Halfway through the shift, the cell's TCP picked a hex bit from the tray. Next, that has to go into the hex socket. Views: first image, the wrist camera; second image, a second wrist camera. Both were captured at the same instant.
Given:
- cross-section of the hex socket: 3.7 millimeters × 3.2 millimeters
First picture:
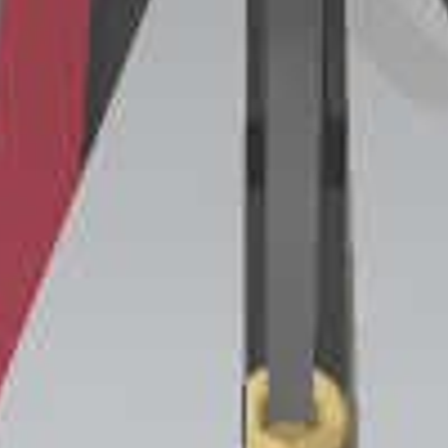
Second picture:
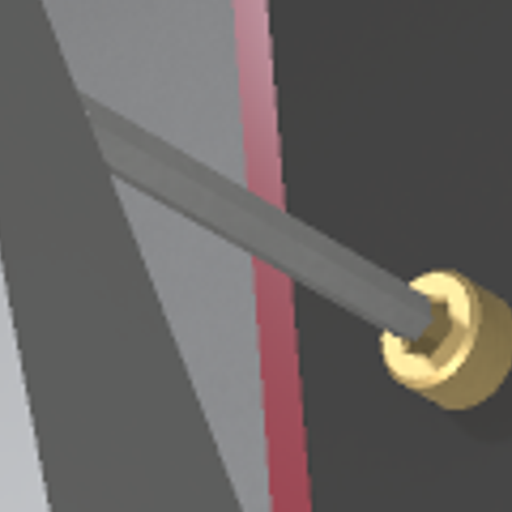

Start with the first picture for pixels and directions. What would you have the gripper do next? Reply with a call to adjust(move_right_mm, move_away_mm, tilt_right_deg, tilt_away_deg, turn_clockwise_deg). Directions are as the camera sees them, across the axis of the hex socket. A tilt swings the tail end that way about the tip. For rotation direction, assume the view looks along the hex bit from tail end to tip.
adjust(0.0, 0.0, 0, 0, 0)
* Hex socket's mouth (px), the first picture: (289, 412)
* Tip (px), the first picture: (289, 403)
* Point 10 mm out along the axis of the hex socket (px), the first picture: (290, 322)
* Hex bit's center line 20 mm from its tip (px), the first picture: (292, 214)
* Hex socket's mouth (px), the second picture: (425, 325)
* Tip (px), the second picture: (415, 318)
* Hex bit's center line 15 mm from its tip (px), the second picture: (241, 218)
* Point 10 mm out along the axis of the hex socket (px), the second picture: (312, 259)
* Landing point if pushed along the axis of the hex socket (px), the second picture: (426, 325)
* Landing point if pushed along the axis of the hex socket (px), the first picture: (289, 412)
